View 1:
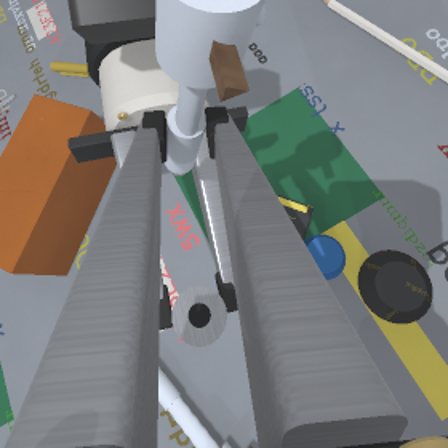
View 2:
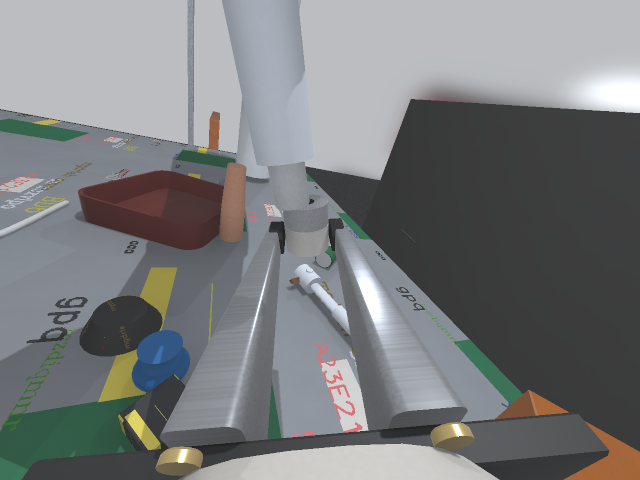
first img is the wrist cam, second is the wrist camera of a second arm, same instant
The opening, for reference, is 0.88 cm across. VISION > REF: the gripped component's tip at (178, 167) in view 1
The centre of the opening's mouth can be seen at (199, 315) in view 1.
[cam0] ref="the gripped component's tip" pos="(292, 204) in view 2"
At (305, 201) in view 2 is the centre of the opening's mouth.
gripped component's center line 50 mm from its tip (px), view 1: (188, 109)
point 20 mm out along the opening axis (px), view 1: (201, 315)
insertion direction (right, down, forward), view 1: [-0.04, 0.43, 0.90]
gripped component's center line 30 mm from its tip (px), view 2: (265, 32)
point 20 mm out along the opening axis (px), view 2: (302, 156)
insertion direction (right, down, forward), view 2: [0.03, 0.87, 0.49]
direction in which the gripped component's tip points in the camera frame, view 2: [0.10, 0.88, 0.46]
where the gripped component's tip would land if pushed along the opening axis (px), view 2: (298, 271)
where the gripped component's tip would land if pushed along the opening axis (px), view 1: (178, 181)
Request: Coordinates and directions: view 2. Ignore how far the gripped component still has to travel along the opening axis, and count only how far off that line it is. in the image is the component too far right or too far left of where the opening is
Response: too far left
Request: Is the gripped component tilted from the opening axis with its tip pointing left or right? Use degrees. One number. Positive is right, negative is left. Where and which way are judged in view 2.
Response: 4
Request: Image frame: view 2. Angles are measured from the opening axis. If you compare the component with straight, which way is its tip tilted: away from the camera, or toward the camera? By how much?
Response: Toward the camera, 2 degrees
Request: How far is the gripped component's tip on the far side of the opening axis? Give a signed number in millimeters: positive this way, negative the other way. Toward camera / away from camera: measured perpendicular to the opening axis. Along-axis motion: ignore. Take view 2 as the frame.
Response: -54.2
